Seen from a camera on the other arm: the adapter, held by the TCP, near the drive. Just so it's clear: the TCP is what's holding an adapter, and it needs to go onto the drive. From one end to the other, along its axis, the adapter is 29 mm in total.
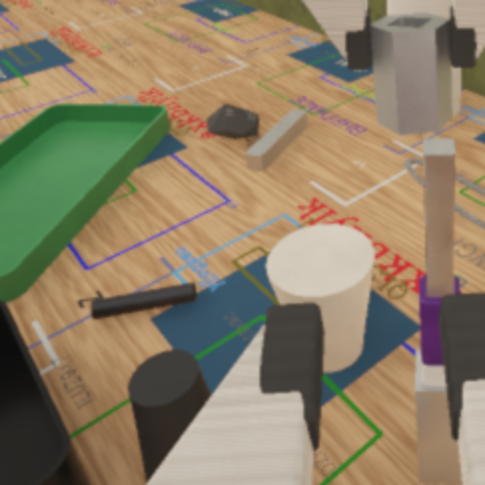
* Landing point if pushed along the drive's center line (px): x=416, y=156
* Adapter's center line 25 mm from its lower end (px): x=410, y=36

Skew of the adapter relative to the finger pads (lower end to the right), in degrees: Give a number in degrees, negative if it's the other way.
1
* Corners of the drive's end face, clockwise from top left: x=423, y=138, x=453, y=138, x=455, y=154, x=423, y=154

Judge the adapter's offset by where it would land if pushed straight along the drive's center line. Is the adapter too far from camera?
No

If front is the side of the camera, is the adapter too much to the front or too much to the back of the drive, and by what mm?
Too much to the front, 6 mm.

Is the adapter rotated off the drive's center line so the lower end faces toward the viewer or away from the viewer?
Toward

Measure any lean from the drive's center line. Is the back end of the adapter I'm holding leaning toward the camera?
No.

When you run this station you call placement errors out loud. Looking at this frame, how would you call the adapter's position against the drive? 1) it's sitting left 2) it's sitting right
1
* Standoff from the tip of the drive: 12 mm
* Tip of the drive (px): x=438, y=146
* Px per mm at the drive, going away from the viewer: 1.7
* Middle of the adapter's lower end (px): x=415, y=120
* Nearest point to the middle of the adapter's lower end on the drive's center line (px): x=438, y=111
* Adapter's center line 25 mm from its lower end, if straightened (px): x=412, y=38

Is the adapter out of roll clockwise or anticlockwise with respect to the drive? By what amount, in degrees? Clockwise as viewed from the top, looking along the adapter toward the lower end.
Clockwise, 23°

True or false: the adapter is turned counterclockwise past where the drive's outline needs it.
False
